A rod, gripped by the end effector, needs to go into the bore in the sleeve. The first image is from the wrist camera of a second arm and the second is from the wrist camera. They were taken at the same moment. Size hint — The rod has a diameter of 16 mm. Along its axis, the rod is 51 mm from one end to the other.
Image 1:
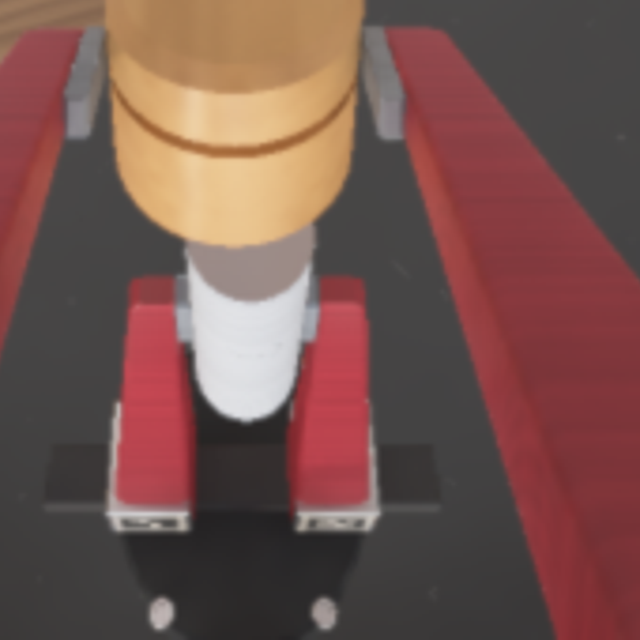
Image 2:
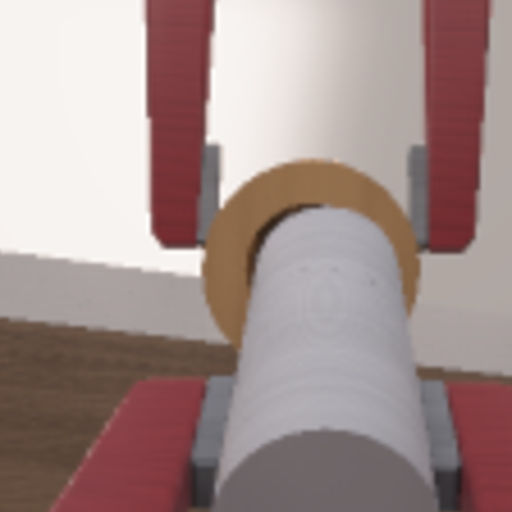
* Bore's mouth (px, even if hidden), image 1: (233, 137)
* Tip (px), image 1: (249, 231)
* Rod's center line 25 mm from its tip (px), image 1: (247, 302)
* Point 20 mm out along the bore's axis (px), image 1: (233, 246)
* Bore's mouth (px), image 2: (311, 268)
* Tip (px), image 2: (327, 275)
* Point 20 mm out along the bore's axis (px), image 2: (308, 287)
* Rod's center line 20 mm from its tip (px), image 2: (326, 350)
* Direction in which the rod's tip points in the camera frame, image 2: [0.00, -0.15, 0.99]
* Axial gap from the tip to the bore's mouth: 15.8 mm
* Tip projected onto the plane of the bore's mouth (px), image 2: (327, 262)
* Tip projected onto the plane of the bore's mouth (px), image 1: (251, 143)
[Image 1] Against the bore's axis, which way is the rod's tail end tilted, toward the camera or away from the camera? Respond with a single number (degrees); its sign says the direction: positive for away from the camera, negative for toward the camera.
14
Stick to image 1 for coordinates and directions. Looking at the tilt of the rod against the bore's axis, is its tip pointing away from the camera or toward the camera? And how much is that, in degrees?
Toward, 14°
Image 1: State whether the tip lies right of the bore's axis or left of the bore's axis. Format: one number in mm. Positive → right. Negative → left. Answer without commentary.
2.1
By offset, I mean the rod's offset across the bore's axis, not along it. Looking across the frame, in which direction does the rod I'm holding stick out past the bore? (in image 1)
To the right.
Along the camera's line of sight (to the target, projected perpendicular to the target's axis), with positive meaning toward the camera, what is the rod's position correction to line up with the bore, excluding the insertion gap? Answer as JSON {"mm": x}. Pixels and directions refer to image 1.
{"mm": -0.8}
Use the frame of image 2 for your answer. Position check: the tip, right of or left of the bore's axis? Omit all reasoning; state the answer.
Right
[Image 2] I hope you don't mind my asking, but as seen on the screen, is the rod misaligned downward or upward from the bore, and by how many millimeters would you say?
Upward, 0.8 mm
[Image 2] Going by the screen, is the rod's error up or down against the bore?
The error is up on the screen.
